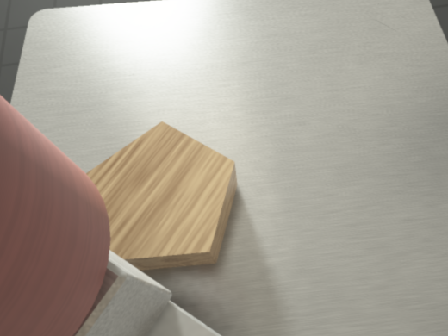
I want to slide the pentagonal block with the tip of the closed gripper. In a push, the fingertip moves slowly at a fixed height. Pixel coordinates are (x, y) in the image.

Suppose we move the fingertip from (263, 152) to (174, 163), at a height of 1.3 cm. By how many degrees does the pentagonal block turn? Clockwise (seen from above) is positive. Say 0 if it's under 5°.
-18
